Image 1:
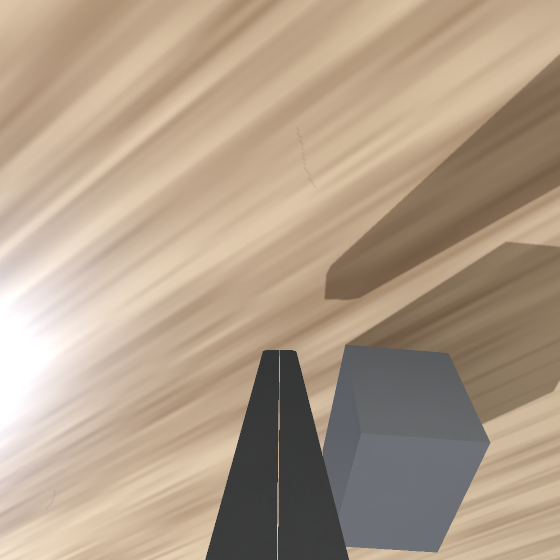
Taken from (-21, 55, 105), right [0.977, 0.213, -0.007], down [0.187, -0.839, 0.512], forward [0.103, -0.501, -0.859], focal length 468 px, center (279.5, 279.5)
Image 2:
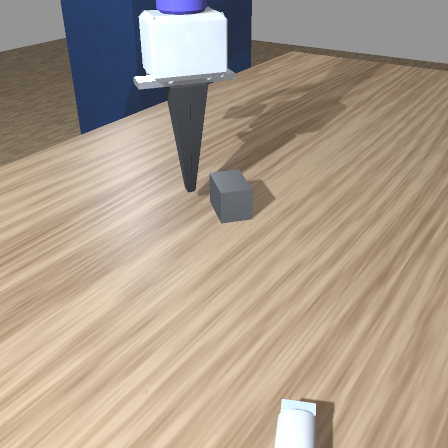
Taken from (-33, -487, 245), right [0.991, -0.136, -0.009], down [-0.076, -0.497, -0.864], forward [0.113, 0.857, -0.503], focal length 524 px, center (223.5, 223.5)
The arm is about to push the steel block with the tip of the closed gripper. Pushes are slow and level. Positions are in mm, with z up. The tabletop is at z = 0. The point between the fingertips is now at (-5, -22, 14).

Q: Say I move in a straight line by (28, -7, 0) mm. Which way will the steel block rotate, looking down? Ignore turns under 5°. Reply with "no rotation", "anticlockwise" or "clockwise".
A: clockwise

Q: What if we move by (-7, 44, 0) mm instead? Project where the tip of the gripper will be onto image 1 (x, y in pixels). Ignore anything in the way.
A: (291, 192)

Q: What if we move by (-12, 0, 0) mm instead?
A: (232, 353)
